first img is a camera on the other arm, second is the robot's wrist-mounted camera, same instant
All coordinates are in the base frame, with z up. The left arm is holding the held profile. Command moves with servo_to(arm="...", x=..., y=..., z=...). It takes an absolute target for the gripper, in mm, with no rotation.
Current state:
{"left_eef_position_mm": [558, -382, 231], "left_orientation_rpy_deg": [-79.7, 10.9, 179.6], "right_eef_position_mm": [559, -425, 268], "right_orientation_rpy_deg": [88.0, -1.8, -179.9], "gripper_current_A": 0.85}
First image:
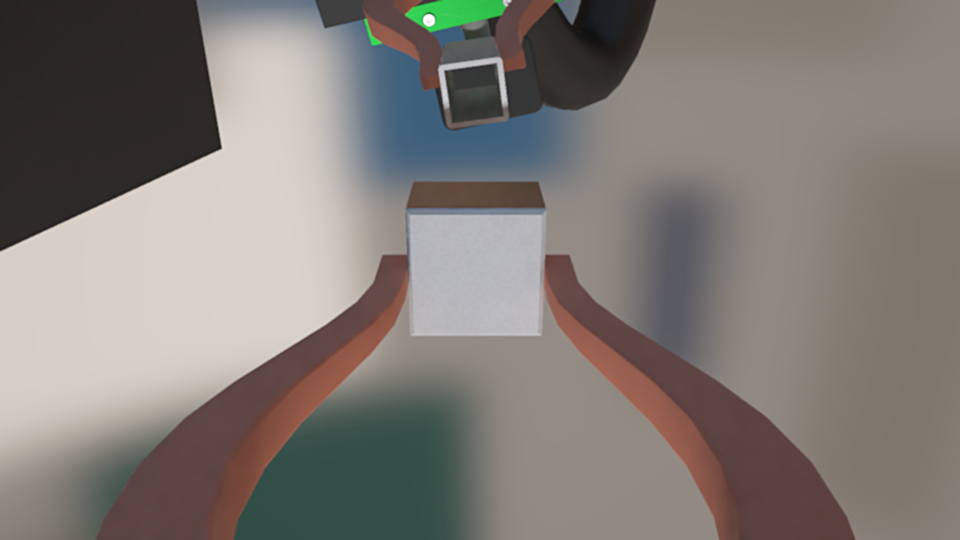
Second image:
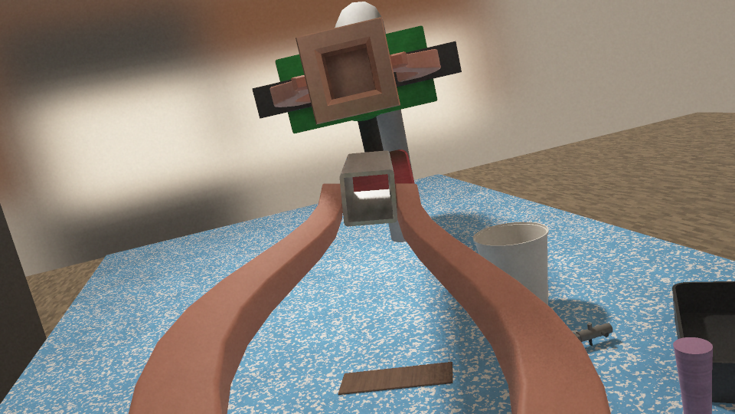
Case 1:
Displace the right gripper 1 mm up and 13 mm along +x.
servo_to(arm="right", x=572, y=-425, z=269)
